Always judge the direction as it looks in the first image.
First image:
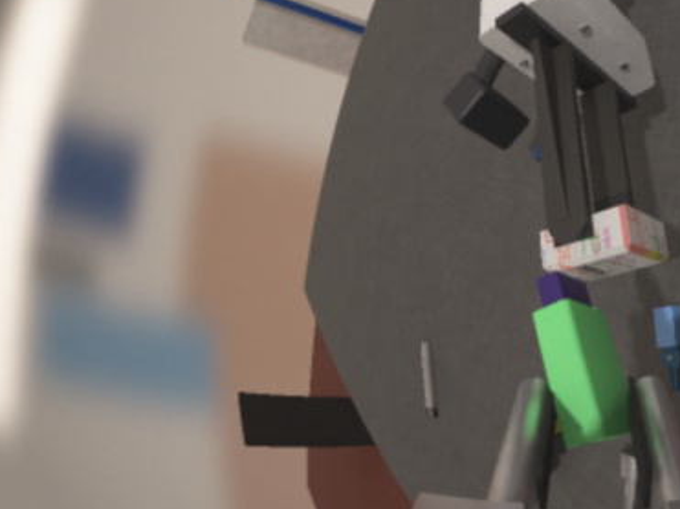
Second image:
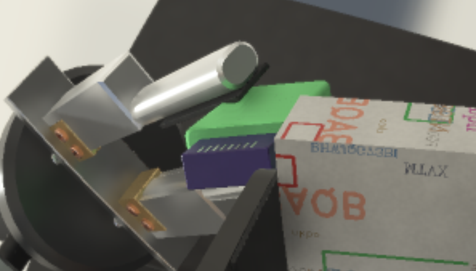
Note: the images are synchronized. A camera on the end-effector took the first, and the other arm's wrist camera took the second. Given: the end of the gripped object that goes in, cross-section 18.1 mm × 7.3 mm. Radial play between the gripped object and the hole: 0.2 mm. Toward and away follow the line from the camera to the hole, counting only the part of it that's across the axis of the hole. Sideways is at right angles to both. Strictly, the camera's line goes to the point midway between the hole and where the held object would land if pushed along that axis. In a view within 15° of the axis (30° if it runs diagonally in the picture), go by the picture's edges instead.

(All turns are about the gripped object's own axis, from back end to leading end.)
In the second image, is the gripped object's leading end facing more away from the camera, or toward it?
Toward
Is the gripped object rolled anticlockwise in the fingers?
Yes
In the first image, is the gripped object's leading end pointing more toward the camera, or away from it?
Away
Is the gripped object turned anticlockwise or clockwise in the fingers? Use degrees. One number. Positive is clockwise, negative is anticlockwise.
-29
